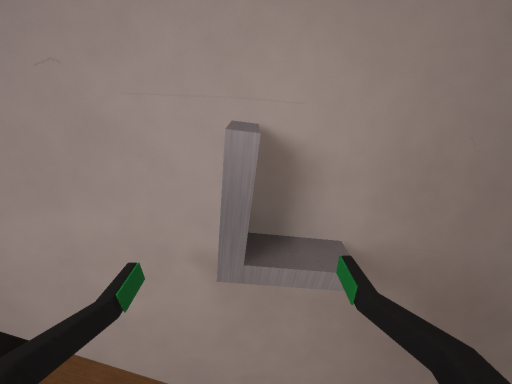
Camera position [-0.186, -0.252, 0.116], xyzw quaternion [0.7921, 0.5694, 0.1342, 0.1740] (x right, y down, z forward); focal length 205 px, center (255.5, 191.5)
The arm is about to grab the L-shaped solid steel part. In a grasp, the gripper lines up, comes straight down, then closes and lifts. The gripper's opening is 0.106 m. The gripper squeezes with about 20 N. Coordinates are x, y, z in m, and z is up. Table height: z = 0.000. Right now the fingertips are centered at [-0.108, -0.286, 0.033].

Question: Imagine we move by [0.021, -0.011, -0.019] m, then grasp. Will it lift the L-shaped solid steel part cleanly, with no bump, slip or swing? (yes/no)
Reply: no

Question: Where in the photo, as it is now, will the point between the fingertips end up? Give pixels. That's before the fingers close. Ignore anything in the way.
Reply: [236, 272]

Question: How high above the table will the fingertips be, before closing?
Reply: 0.014 m

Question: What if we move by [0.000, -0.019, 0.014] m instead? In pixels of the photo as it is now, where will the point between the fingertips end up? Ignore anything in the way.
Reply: [202, 297]
